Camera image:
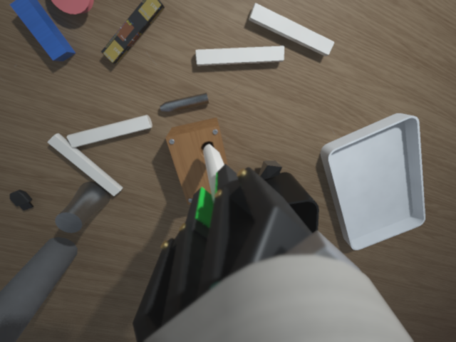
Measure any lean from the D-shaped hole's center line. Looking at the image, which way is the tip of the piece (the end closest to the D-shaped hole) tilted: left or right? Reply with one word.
left
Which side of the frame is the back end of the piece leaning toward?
Right
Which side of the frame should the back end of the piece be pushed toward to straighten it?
Left
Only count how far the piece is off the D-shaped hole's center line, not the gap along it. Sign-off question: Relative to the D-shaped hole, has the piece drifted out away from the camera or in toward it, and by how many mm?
In toward the camera, 6.0 mm
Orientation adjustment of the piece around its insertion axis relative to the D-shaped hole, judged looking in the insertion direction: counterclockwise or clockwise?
clockwise
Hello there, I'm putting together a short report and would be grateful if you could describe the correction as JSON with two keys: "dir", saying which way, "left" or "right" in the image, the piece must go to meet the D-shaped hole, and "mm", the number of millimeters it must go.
{"dir": "left", "mm": 2.3}
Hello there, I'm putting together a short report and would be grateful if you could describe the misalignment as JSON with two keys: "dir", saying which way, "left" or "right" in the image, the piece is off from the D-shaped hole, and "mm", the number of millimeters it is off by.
{"dir": "right", "mm": 2.3}
